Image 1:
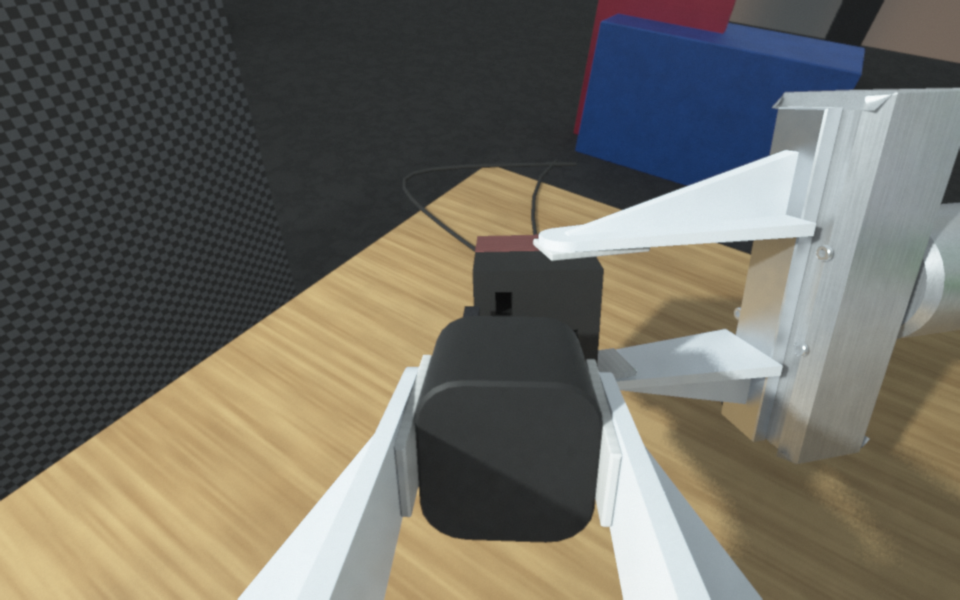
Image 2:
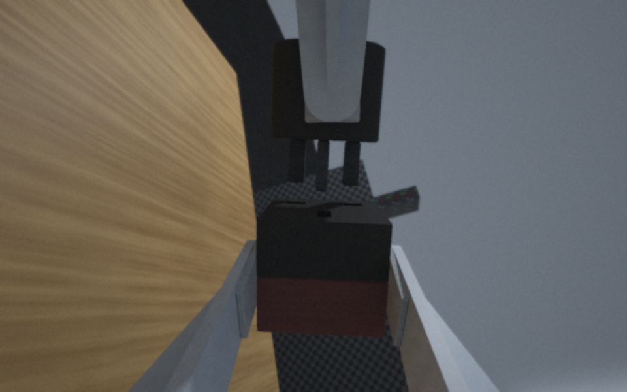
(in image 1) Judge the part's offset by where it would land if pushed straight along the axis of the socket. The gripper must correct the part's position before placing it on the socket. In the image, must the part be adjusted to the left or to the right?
To the right
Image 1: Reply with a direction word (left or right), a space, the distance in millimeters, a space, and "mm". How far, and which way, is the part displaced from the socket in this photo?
left 9 mm
